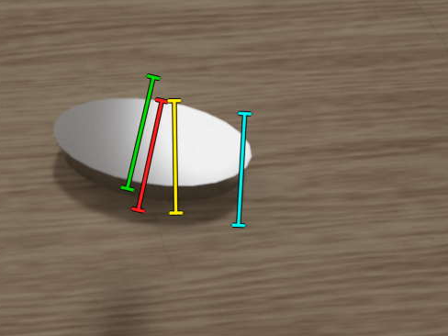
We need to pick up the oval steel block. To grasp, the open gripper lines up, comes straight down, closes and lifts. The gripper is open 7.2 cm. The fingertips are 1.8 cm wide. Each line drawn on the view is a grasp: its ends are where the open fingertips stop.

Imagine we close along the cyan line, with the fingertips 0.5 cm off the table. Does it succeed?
No.
